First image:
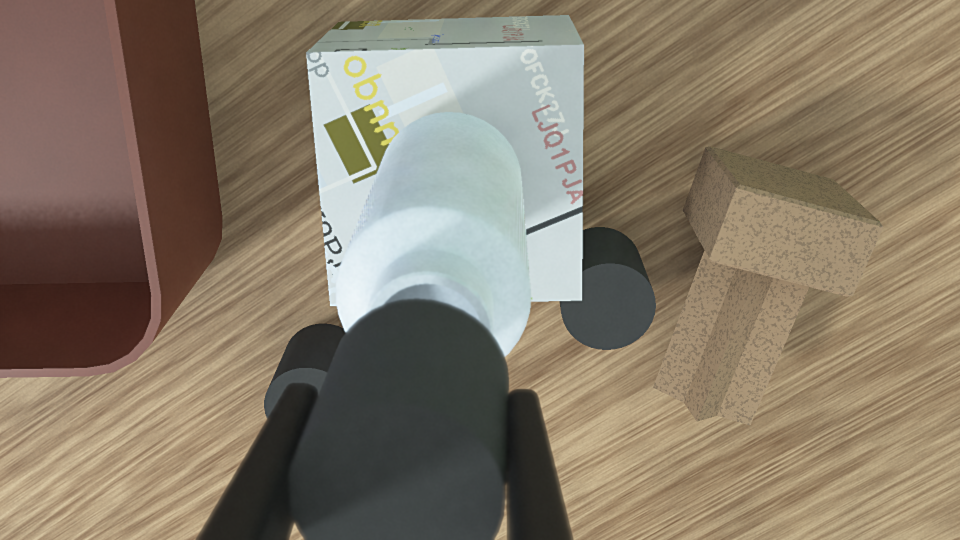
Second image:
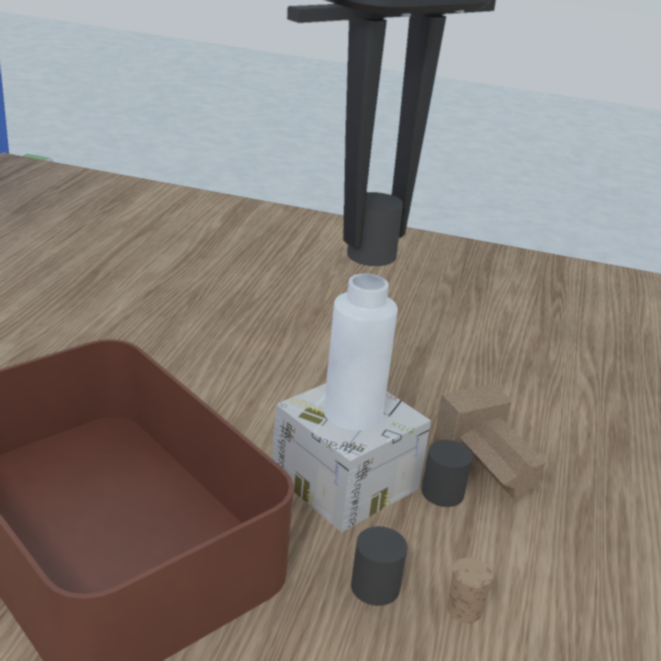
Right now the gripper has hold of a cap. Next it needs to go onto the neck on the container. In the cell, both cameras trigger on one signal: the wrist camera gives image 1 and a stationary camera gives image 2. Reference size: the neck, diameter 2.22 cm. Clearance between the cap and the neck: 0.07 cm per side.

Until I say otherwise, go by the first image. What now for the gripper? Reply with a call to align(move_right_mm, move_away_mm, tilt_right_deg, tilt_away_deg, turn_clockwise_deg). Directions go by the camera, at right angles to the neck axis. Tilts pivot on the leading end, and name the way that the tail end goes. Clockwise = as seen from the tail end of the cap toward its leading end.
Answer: align(0.1, 0.0, 2, 0, 0)
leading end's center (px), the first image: (420, 378)
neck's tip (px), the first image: (428, 333)
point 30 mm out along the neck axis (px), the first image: (414, 424)
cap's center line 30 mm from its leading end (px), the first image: (397, 491)
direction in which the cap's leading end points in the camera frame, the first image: [0.04, -0.37, 0.93]
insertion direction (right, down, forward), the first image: [0.01, -0.37, 0.93]
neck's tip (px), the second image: (368, 282)
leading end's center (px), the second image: (371, 255)
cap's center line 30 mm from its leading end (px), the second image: (376, 204)
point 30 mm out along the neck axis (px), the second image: (374, 232)
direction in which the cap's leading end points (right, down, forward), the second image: [-0.06, 0.86, 0.50]
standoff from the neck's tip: 16.5 mm
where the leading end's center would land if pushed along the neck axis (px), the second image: (368, 282)
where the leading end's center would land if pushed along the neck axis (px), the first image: (427, 333)
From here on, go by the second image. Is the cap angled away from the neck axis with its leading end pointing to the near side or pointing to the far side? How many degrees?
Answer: far side, 1°
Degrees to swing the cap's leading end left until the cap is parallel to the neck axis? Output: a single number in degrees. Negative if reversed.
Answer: 1
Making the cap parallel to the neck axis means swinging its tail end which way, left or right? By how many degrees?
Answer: right, 1°
